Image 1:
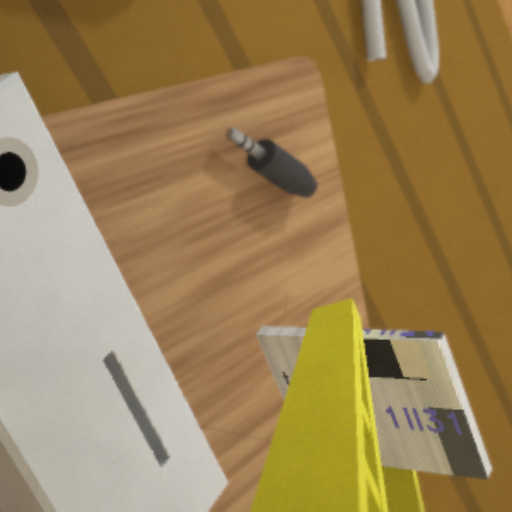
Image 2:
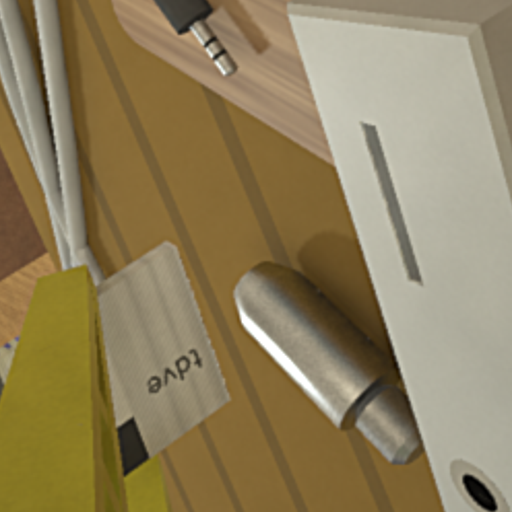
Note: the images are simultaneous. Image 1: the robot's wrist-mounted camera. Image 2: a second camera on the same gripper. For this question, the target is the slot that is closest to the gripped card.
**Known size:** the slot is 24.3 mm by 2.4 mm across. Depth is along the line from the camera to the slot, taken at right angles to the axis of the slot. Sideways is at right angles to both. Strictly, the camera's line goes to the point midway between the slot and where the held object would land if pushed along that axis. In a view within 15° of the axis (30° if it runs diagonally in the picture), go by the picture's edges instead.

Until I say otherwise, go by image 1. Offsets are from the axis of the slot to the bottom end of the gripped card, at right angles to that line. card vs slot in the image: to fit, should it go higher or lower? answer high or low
low

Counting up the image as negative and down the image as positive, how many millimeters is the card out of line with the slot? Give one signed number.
-5.2 mm

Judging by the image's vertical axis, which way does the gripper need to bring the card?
Down

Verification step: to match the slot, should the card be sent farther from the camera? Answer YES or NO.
NO

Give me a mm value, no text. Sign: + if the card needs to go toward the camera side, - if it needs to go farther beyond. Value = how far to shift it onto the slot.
2.3

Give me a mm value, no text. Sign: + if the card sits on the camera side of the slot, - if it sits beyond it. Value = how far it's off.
-2.3

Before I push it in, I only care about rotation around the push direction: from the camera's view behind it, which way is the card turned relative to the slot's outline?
Clockwise
